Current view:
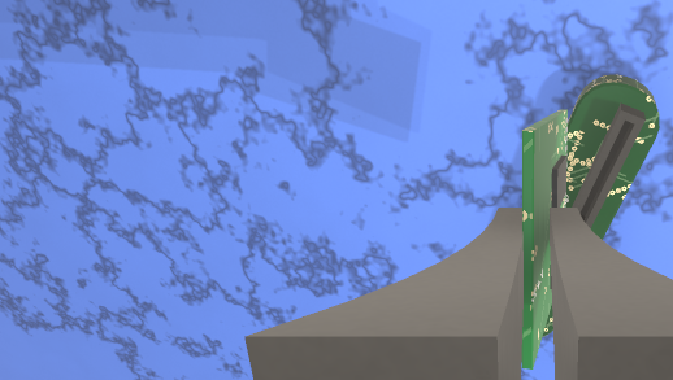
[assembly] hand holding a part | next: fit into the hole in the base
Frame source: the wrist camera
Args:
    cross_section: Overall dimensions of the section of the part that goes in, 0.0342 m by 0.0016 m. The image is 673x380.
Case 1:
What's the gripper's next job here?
Swing the part's tail end 13° away from the camera, pivoting on its leading end. Twist it 22° clockwise, as seen from its tail end. Move the part 9.6 mm right and 8.9 mm away from the camera. Then slide it straight in.
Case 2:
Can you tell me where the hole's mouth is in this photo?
(603, 176)
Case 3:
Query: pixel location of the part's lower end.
(562, 185)
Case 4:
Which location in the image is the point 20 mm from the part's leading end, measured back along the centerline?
(549, 211)
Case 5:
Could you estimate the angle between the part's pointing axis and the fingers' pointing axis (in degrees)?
11
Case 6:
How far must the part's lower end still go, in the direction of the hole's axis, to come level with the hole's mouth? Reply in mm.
27.2 mm
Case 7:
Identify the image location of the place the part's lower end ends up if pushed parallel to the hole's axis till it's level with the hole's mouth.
(573, 142)
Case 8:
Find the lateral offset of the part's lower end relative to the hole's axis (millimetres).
13.1
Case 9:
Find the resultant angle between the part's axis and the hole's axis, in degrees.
13
